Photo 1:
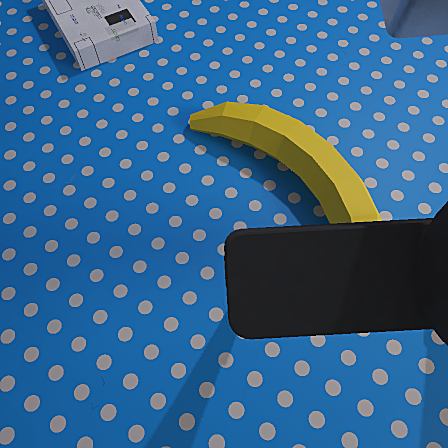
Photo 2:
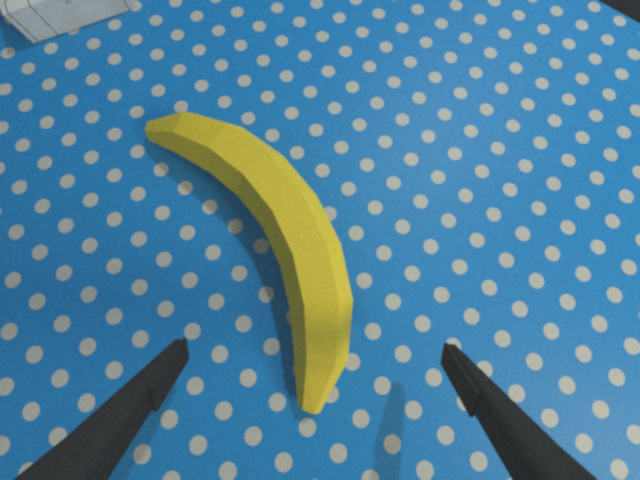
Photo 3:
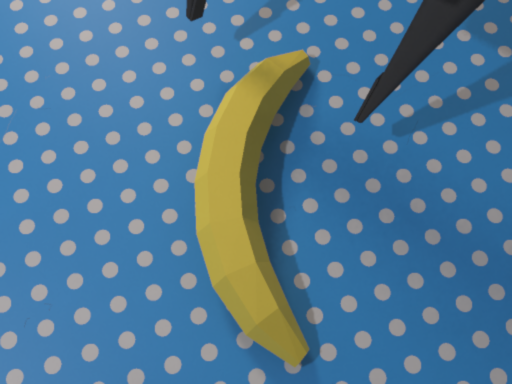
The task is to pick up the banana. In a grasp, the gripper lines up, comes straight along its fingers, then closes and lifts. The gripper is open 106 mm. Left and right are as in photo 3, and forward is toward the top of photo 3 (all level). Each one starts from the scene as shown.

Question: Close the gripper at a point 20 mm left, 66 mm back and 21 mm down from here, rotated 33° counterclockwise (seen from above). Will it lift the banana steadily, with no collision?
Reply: Yes.

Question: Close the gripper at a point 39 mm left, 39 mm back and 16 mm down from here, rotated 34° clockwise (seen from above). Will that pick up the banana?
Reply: No

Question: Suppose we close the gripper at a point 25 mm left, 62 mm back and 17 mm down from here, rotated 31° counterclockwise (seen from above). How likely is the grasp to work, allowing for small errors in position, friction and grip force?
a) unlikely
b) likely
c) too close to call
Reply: b

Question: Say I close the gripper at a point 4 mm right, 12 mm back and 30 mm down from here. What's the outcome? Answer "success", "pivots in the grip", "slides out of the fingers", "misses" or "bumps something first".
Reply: bumps something first

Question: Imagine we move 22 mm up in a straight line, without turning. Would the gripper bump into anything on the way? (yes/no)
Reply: no

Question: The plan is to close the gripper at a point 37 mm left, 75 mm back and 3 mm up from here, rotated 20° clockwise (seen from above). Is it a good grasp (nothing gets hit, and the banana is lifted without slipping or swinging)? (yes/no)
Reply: no
